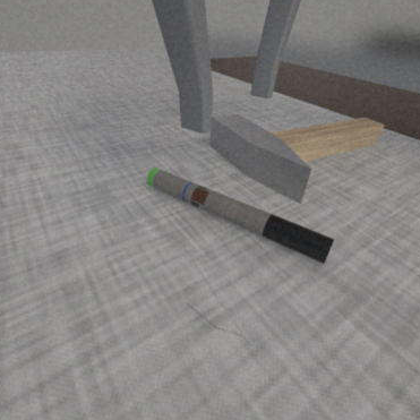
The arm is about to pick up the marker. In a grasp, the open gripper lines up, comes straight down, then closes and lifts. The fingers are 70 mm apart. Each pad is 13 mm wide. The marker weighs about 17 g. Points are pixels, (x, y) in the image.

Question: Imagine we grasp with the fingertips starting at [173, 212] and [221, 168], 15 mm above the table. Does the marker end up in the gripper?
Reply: No
